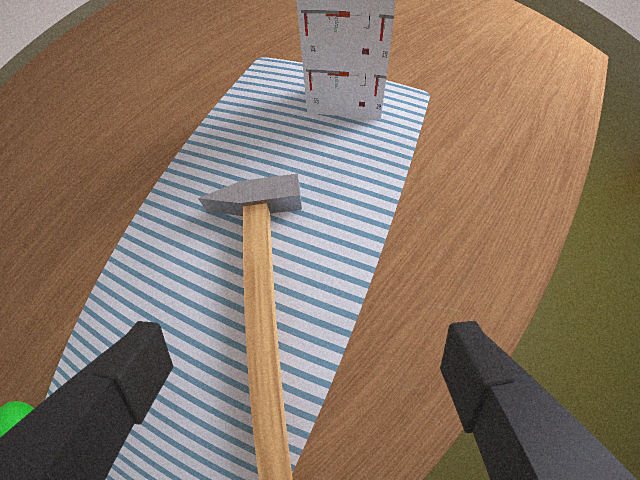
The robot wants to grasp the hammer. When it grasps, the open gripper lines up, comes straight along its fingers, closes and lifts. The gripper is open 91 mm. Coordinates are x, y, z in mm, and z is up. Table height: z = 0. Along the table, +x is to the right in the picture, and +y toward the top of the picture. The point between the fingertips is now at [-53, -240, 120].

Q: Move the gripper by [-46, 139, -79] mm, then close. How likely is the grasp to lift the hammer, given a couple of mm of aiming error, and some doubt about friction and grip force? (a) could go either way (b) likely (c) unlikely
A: c

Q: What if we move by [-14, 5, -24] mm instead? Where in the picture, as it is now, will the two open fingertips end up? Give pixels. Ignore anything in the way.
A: [166, 340] and [388, 345]

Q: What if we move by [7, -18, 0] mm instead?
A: [183, 401] and [468, 400]

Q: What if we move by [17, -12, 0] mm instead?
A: [211, 386] and [493, 377]
